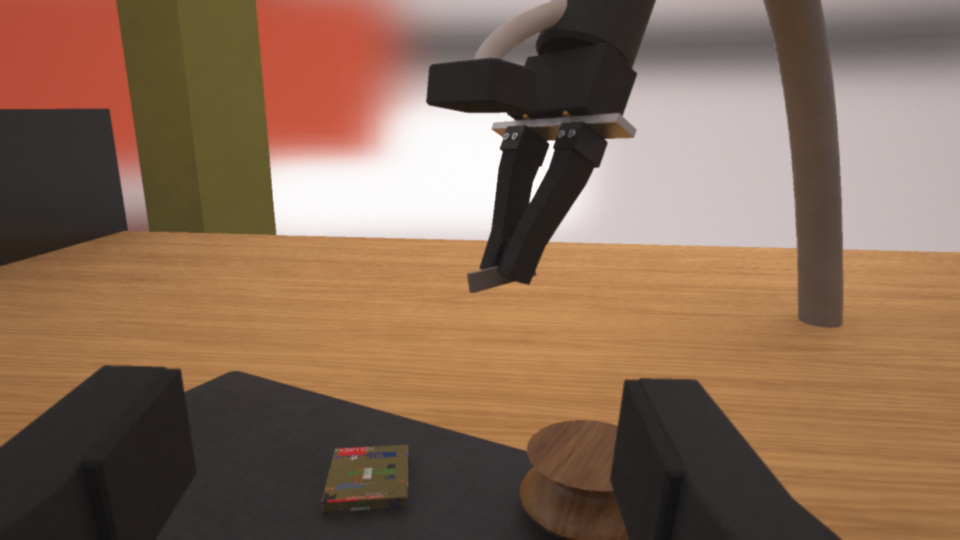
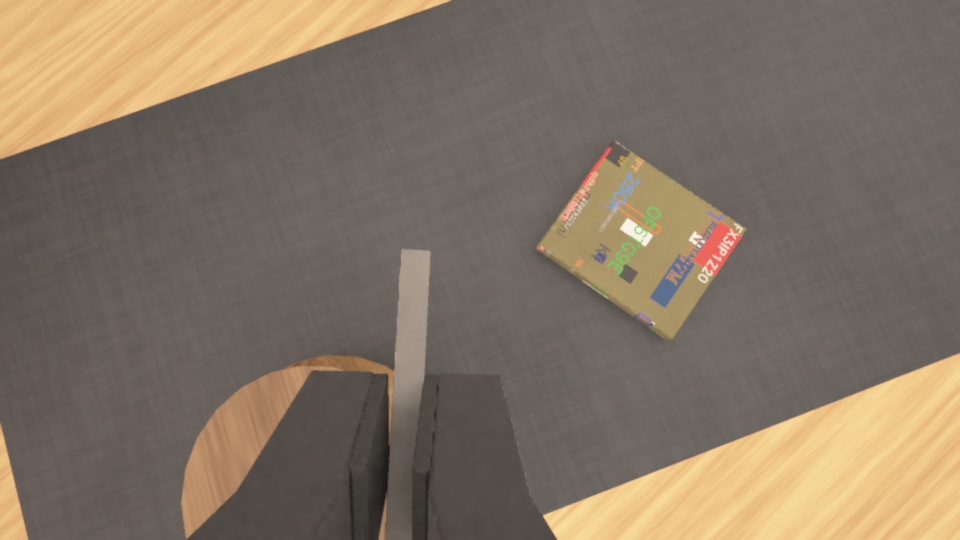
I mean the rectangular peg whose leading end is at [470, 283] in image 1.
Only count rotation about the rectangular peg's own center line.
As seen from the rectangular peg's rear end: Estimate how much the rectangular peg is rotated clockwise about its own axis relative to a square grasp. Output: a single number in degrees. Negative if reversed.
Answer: 6
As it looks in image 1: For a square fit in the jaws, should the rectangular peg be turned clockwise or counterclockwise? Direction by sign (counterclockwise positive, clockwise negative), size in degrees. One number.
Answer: -6
